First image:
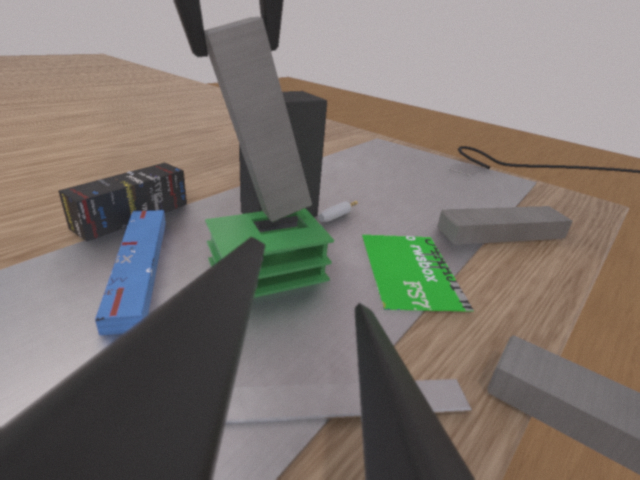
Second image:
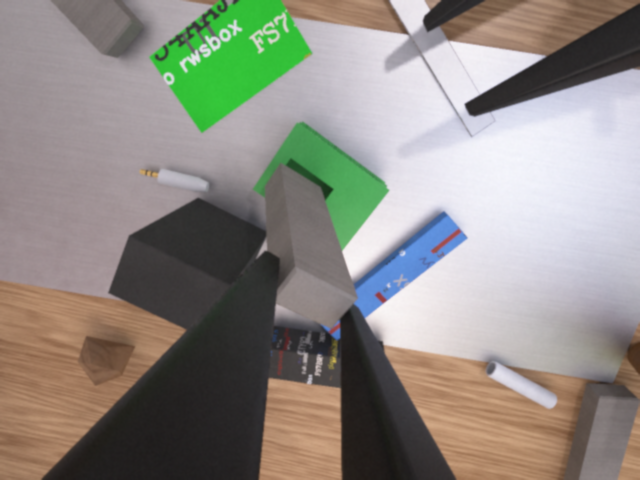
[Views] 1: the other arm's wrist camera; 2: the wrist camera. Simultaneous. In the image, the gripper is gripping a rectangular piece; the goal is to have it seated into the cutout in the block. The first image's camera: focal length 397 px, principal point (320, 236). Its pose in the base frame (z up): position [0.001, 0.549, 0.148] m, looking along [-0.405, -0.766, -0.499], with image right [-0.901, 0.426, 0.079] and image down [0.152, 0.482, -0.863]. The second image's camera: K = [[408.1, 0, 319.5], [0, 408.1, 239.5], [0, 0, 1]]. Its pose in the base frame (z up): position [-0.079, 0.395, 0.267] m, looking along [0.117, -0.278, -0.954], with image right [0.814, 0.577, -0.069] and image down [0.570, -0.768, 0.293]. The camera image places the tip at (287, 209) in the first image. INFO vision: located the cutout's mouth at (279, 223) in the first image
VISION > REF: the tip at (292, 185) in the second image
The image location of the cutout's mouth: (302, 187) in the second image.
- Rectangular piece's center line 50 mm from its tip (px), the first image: (263, 132)
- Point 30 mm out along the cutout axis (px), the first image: (281, 177)
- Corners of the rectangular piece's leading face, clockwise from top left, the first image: (265, 213), (301, 198), (309, 206), (273, 222)
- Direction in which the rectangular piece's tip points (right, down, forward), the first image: [0.22, 0.81, 0.54]
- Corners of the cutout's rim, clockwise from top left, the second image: (290, 157), (333, 189), (314, 216), (271, 186)
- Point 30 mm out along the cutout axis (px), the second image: (296, 197)
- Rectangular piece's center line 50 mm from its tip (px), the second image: (300, 227)
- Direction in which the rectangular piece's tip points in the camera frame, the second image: [-0.13, -0.50, 0.86]
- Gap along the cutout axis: 8 mm
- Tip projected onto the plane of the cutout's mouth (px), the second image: (294, 183)
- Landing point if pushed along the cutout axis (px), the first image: (287, 221)
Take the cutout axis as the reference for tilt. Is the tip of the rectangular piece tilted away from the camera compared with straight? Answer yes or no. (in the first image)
yes
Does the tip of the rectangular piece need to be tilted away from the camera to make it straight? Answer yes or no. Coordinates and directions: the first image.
no
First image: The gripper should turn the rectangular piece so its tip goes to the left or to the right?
So the tip goes to the left.
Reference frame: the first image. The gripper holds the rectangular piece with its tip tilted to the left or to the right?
The tip is tilted to the right.
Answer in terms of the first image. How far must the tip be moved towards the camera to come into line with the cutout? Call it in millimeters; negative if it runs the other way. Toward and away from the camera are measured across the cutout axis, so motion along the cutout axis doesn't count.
3
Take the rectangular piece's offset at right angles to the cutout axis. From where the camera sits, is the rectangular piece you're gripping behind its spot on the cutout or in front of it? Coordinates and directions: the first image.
Behind
